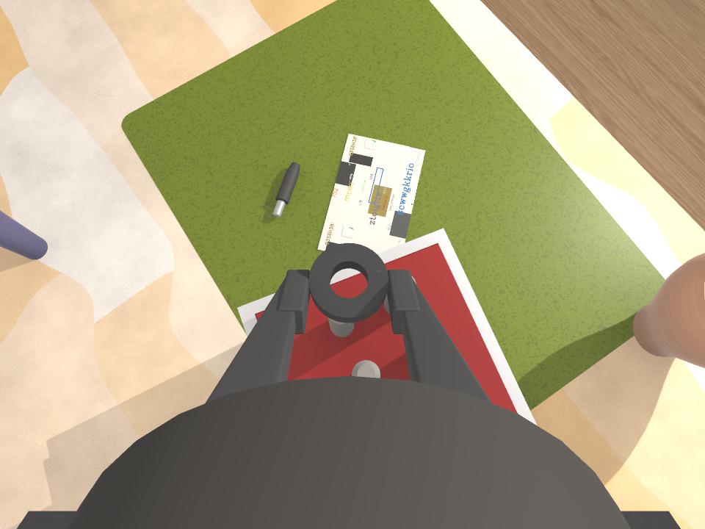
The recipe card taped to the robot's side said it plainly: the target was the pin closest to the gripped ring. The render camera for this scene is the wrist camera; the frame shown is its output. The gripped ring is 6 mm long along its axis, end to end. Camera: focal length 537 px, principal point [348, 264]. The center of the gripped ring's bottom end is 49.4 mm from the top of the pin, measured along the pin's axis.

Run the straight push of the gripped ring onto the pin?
Not yet. Swing the gripped ring's tail end 6° toward the bottom of the picture, pivoting on its leading end. Move the gripped ring 3.6 mm to the left and 2.5 mm toward the top of the picture. Then guide it straight on.
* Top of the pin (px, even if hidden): [340, 309]
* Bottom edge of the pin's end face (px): [340, 318]
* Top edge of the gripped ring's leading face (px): [348, 250]
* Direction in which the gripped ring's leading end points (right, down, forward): [0.00, 0.38, 0.93]
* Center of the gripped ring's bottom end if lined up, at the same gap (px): [336, 278]
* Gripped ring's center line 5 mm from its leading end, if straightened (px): [348, 282]
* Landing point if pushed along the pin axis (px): [349, 315]
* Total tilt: 6°
